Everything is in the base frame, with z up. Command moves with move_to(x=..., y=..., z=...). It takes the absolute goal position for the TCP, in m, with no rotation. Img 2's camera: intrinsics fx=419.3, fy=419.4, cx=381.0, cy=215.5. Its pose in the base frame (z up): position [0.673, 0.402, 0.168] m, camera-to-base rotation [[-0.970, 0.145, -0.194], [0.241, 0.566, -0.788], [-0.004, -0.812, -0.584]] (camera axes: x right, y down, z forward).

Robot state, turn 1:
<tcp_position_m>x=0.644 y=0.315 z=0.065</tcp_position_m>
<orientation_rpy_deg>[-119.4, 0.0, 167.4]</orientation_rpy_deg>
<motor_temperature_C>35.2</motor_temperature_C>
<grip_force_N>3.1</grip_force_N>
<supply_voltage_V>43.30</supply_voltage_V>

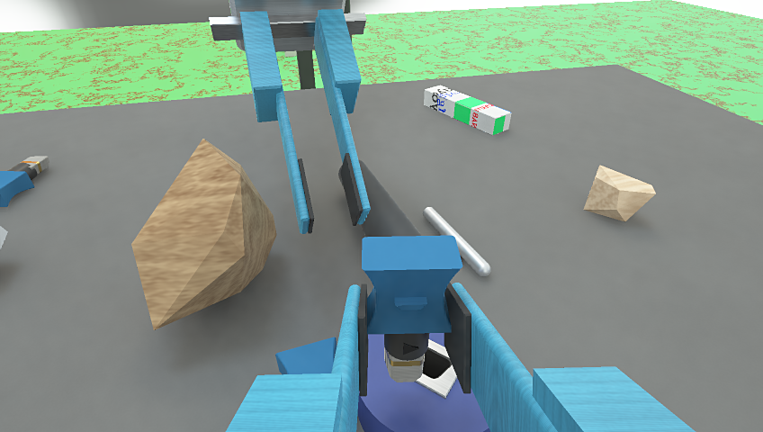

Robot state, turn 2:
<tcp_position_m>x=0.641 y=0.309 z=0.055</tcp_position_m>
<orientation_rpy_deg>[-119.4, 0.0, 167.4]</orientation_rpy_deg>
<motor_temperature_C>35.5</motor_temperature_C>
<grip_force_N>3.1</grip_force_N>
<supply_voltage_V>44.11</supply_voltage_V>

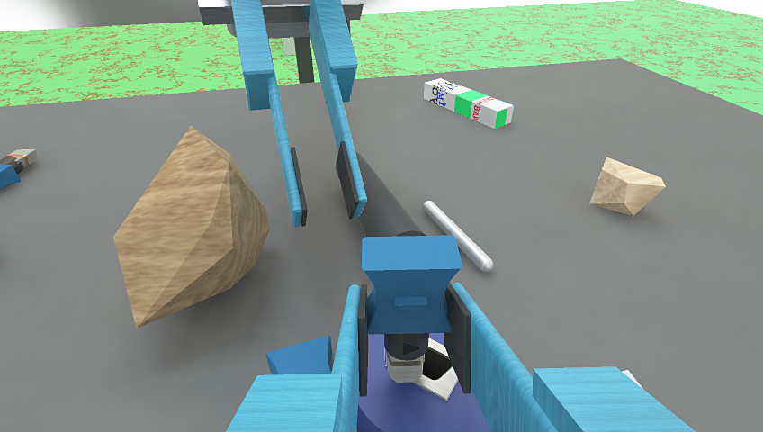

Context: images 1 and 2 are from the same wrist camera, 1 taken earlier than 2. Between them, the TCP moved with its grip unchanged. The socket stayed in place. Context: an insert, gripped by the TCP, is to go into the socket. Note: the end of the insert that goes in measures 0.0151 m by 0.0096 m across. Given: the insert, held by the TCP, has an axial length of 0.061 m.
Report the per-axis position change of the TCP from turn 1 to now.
x=-0.003 y=-0.006 z=-0.010
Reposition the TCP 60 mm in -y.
move_to(x=0.641, y=0.249, z=0.055)
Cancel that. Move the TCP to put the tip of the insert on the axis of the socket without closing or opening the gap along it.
move_to(x=0.630, y=0.305, z=0.055)
